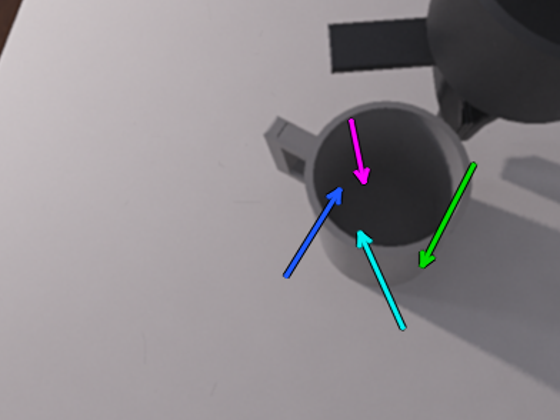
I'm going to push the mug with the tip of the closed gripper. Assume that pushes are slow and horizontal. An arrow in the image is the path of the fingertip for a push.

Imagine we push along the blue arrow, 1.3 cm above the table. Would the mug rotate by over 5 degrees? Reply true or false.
true
